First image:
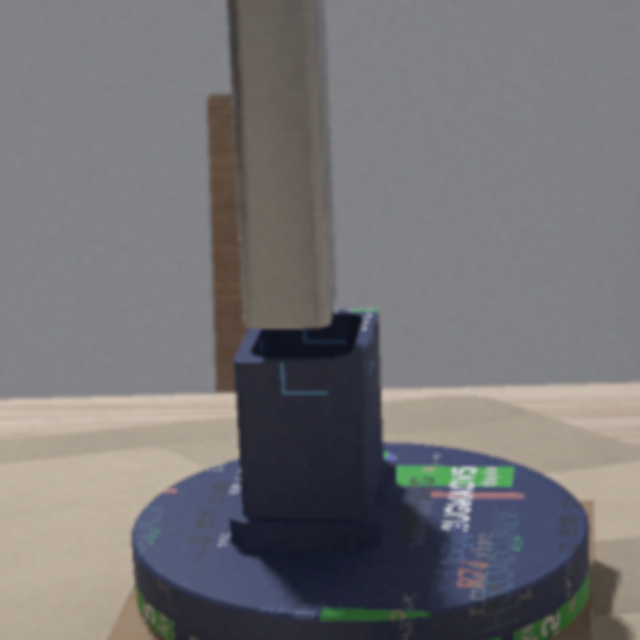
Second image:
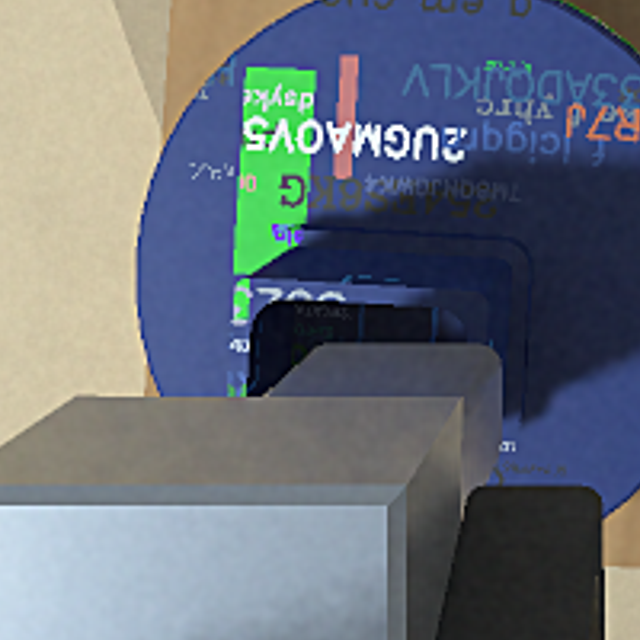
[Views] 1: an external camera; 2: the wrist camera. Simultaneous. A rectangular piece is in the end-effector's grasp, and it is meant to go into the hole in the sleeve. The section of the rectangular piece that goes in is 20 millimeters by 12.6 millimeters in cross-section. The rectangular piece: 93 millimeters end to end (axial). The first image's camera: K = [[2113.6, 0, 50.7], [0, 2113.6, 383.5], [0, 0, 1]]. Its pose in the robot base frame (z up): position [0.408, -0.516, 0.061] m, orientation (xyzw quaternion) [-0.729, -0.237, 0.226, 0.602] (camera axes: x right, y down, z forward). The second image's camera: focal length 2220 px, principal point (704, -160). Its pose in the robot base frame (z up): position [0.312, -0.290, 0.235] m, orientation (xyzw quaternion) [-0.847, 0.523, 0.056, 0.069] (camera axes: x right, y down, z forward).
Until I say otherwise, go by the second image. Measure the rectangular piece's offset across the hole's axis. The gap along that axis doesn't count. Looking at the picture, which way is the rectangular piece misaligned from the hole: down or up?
Down
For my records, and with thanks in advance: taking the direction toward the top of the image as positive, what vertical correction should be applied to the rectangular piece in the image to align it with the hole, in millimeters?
+1.8 mm
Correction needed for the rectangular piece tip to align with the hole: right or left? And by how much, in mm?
Left, 5.8 mm
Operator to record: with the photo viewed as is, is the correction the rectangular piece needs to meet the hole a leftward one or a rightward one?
Leftward
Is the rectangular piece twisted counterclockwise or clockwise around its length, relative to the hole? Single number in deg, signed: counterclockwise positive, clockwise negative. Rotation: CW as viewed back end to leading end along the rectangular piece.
+3
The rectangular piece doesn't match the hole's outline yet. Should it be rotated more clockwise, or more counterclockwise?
It should be rotated more clockwise.
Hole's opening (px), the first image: (308, 334)
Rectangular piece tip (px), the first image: (291, 308)
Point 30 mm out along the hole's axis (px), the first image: (299, 142)
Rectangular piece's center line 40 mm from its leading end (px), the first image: (278, 41)
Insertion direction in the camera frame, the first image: [0.08, 0.94, 0.32]
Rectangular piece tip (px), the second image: (403, 407)
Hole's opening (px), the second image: (356, 377)
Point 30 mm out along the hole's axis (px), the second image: (299, 440)
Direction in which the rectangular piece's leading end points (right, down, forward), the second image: [0.01, 0.05, 1.00]
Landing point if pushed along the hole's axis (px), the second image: (412, 395)
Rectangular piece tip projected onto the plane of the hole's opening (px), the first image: (293, 347)
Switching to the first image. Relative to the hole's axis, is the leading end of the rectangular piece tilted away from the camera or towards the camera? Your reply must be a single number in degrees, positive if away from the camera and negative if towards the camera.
0
